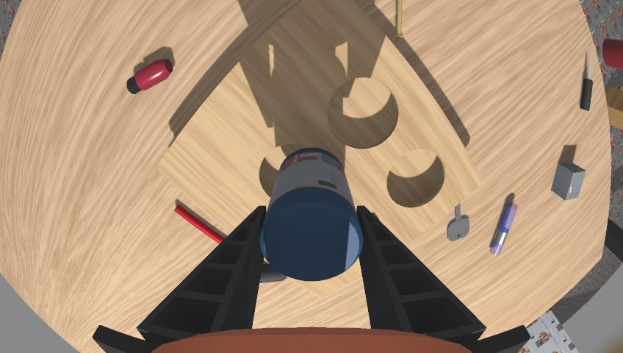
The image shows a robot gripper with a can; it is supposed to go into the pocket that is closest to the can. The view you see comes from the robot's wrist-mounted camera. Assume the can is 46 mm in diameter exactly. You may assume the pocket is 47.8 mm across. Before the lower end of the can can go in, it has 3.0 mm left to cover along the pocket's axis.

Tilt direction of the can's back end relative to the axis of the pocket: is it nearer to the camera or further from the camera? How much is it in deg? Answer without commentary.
0 degrees
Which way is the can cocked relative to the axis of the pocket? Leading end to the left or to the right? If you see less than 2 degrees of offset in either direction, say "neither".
neither
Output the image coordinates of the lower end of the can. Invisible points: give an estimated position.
(311, 178)
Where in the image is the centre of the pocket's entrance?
(292, 176)
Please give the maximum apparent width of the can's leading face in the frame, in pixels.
61
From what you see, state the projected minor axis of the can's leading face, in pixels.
55
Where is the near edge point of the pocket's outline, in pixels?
(295, 143)
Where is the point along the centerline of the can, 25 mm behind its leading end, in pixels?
(311, 195)
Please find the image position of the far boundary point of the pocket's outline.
(290, 206)
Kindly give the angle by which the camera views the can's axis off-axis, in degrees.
24
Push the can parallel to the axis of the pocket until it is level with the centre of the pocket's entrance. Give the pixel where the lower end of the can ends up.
(311, 176)
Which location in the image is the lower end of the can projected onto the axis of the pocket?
(292, 178)
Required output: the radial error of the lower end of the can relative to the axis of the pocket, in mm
13.1
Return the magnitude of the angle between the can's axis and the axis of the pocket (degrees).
0
